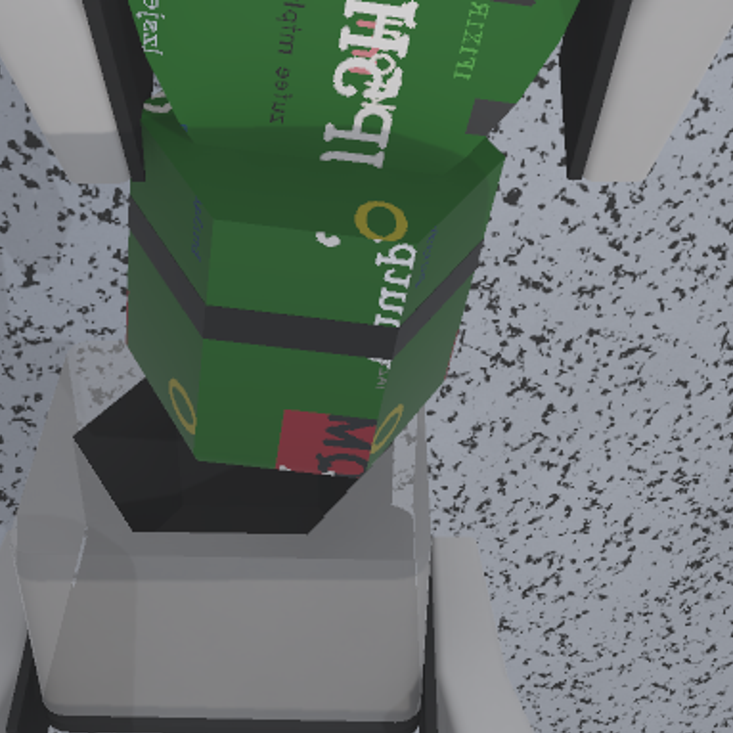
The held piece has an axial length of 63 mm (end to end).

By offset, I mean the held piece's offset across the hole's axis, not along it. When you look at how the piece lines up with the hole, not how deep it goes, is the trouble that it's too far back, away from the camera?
No
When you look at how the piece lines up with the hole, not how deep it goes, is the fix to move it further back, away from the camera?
Yes
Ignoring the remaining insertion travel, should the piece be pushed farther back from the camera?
Yes.
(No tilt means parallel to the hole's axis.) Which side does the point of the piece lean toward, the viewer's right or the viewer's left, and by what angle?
The viewer's left, 7.2°
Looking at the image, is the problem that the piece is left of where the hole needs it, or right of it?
It's right of it.
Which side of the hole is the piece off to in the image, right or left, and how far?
Right, 4.7 mm
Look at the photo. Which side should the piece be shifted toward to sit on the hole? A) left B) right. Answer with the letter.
A
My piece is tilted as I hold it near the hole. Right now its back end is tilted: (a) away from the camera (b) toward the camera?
b
